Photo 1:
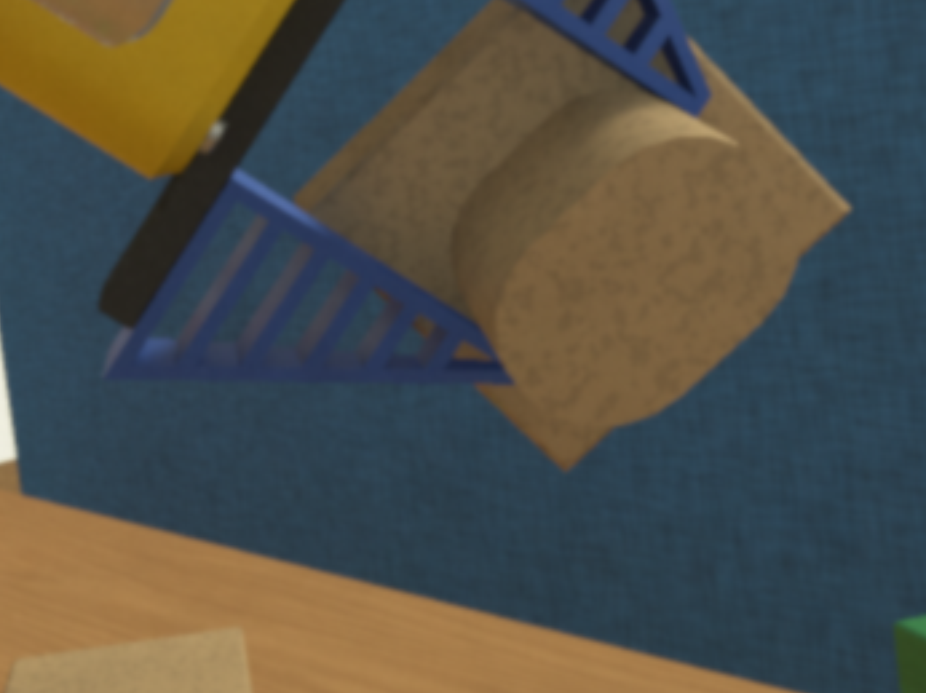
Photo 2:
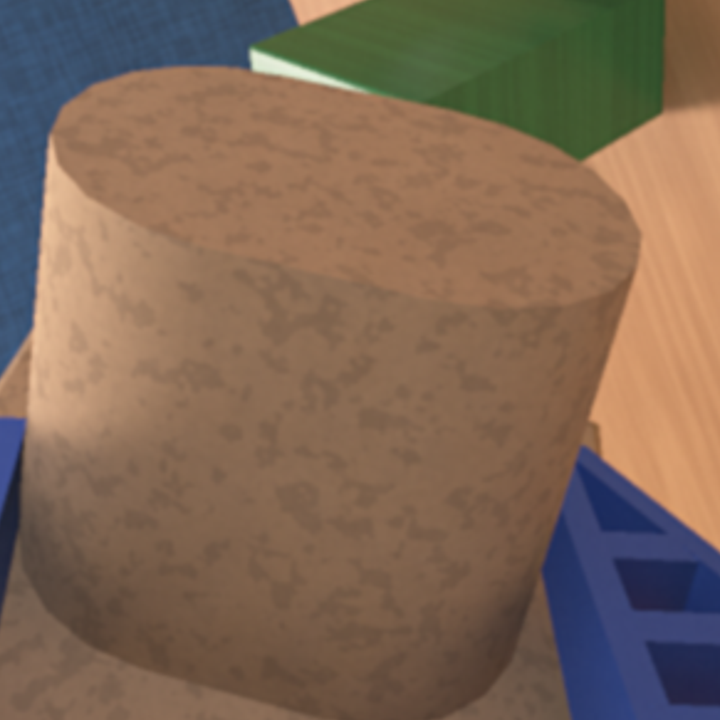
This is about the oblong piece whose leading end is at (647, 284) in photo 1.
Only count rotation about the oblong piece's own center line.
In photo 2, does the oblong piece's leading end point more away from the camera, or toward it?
Toward

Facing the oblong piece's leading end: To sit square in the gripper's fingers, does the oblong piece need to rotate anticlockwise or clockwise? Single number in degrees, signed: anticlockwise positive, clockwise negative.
11
